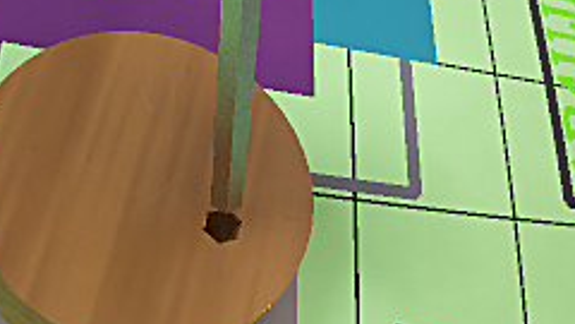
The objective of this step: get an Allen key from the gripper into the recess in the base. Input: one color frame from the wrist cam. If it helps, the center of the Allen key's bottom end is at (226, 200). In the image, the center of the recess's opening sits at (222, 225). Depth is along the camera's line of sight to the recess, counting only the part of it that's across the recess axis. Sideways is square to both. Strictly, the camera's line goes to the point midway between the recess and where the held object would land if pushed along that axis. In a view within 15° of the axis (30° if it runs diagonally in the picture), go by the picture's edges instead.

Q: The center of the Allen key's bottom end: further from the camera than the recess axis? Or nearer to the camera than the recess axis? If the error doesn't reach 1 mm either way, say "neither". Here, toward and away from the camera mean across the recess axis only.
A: Further
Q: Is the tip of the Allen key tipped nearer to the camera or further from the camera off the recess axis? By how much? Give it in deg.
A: Nearer, 4°
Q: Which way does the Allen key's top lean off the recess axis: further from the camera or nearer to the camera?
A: Further
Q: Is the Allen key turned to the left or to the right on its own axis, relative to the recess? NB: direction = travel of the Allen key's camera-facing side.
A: Right
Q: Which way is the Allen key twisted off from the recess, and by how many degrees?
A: Counterclockwise, 11°
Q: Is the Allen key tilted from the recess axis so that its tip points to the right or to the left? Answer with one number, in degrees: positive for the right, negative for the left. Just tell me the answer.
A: 16
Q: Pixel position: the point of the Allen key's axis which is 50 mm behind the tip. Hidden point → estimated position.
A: (240, 3)
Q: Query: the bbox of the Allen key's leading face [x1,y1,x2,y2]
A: [213, 189, 239, 212]
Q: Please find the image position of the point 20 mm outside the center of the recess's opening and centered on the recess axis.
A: (250, 181)
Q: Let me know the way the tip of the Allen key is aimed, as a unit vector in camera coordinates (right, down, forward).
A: [-0.02, 0.75, 0.66]
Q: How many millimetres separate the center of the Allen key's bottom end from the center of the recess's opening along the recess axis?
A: 4.7 mm
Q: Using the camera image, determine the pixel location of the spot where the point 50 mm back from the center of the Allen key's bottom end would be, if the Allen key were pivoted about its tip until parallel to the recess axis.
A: (313, 57)
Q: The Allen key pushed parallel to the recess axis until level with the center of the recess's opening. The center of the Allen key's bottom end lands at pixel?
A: (220, 210)
